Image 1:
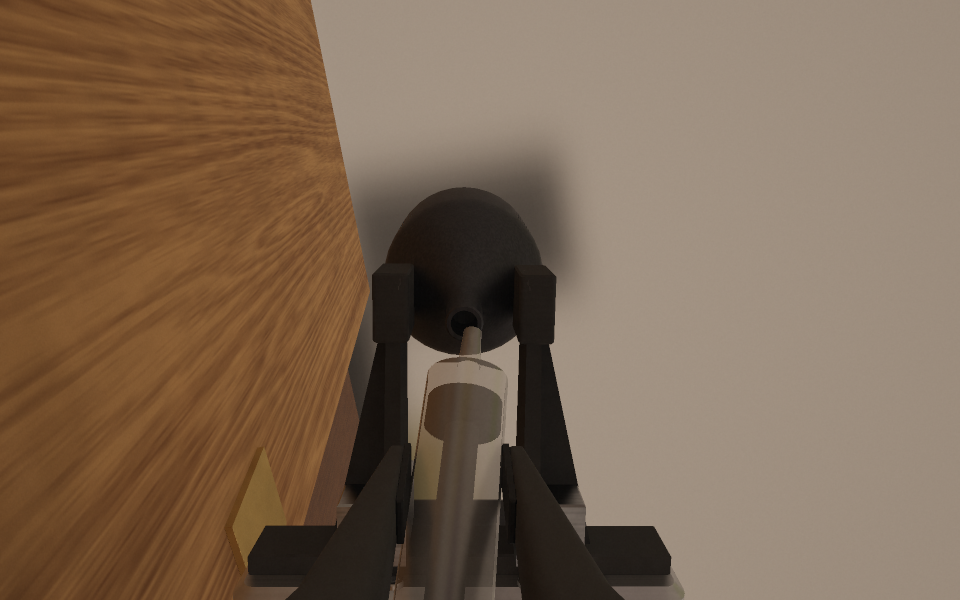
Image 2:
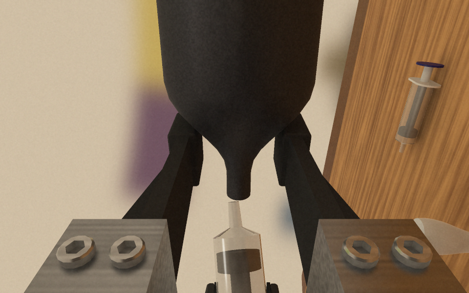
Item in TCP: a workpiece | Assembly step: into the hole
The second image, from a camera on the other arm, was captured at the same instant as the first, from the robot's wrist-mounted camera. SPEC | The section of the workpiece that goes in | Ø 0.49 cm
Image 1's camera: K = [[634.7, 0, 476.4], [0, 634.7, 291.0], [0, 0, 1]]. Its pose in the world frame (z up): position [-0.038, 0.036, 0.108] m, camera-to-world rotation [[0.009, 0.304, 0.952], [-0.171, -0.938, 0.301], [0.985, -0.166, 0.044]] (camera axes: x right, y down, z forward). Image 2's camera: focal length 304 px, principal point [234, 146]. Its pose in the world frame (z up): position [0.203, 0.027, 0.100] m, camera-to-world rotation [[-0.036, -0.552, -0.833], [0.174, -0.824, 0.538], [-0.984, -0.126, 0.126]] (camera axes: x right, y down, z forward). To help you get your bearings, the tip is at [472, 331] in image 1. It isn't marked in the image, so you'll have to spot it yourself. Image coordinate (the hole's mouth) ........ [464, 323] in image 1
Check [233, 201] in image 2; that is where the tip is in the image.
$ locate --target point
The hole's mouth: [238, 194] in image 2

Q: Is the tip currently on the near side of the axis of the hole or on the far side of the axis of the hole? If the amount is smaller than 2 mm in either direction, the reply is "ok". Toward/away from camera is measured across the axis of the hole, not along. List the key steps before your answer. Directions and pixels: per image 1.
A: Image 1: tip at [472, 331], hole at [464, 323]
Image 2: tip at [233, 201], hole at [238, 194]
Let g be the gap along the axis, d the offset away from image 1's camera, and s the offset to the right in image 1
s ≈ 1.8 mm
In image 1 it looks 1.8 mm out along the axis: 0.31 g + 0.95 d - 0.02 s = 1.8
In image 2 it looks 2.7 mm out along the axis: 0.84 g + 0.54 d - 0.01 s = 2.7
Solving: g = 2.5 mm, d = 1.1 mm
Answer: ok
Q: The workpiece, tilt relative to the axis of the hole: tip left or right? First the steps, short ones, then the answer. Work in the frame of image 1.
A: Tip at [472, 331]
50 mm back along its center line: [447, 567]
If it were straight, that would be at [477, 442]
The difference has a component of 35.6 px left
At about 6.24 px/mm, that's 35.6 / 6.24 = 5.7 mm
Its tail end leans asin(5.7 / 50) = 7° that way, so its tip points right
Answer: Right
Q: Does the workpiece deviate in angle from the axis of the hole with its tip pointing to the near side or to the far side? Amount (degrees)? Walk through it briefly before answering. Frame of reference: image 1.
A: Tip at [472, 331]
50 mm back along its center line: [447, 567]
If it were straight, that would be at [477, 442]
The difference has a component of 161.2 px to the far side
At about 5.45 px/mm, that's 161.2 / 5.45 = 29.6 mm
Its tail end leans asin(29.6 / 50) = 36° that way, so its tip points to the near side
Answer: 36 degrees to the near side
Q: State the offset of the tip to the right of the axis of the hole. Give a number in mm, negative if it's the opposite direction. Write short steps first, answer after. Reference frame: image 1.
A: Tip at [472, 331], hole at [464, 323]
Gap along the axis ≈ 2.5 mm
Pushed straight in, it lands at [472, 328]
Its miss has a component of 8.1 px right
Scale that way ≈ 4.42 px/mm
Offset = 8.1 / 4.42 = 1.8 mm
Answer: 1.8
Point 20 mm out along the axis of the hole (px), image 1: [464, 355]
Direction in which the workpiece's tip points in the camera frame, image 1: [0.08, -0.78, 0.62]
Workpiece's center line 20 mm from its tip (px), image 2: [238, 258]
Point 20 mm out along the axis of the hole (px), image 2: [238, 237]
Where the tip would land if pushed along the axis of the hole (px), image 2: [233, 196]
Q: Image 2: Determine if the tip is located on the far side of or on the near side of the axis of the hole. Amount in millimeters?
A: 1.1 mm to the near side
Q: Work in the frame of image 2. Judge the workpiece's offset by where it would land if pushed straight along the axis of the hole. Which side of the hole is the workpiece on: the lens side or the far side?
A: the lens side
